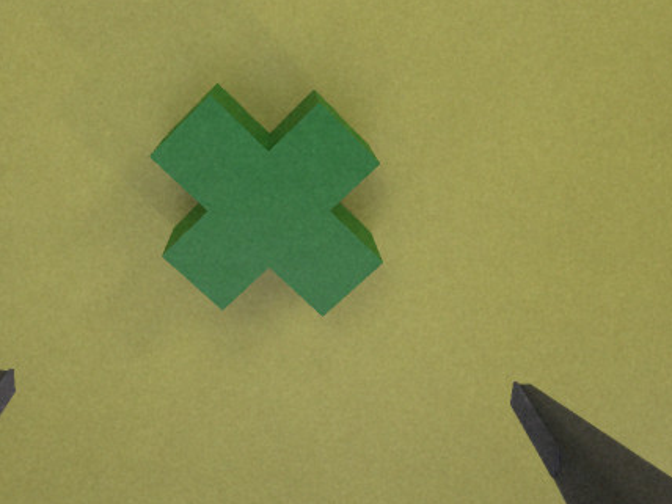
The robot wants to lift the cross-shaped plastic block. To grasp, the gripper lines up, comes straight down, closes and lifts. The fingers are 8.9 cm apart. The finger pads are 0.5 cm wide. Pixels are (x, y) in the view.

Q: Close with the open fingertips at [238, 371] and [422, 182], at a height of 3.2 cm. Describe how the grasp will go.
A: The fingers miss it, and close on air.
